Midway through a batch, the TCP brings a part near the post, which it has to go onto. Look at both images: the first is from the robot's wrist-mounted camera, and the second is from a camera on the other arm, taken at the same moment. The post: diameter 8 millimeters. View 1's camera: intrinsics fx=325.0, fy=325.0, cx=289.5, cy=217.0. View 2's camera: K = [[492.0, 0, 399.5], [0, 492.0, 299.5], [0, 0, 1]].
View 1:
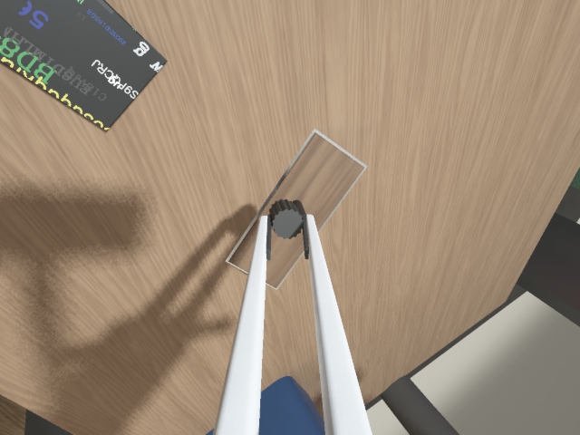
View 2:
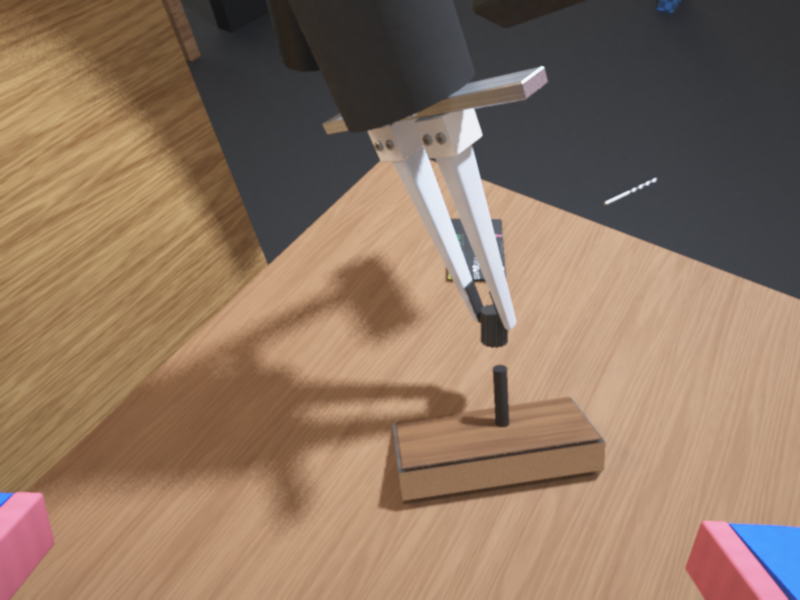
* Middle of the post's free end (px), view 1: (302, 222)
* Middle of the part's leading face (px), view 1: (283, 212)
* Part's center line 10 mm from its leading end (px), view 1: (285, 218)
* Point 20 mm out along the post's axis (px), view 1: (306, 234)
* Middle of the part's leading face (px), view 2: (494, 341)
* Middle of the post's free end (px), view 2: (499, 368)
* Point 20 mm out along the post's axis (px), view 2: (498, 335)
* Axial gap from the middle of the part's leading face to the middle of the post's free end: 9.5 mm
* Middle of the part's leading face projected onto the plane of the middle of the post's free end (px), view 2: (494, 355)
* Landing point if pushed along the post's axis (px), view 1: (282, 207)
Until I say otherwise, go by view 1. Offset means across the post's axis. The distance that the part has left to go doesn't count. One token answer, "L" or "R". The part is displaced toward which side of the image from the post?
L
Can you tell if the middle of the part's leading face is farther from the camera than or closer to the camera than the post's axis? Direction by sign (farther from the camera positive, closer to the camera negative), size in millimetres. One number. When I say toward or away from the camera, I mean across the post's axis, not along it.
-11.4
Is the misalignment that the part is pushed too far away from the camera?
No
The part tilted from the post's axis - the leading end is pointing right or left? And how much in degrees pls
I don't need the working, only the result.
4 deg left
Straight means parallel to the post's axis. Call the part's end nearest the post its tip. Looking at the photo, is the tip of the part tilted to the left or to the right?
To the left.
